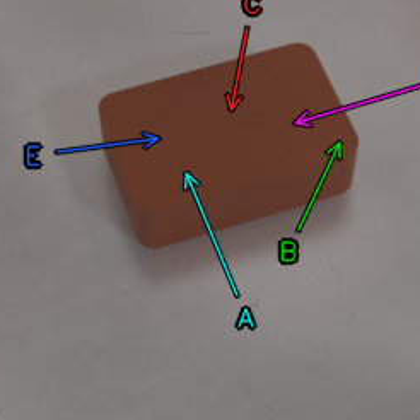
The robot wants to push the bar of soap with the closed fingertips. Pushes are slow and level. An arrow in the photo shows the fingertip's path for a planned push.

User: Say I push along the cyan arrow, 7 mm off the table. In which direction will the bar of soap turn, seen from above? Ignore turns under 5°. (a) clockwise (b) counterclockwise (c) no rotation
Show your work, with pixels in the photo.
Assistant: The push goes from [237, 296] to [186, 173].
In the photo, it goes mostly up.
The center of mass is at [227, 143]. Projected to the push's height, it's at [227, 152].
The push's line passes left of the center of mass.
Pushing up, left of the center of mass, turns it clockwise.
Answer: a
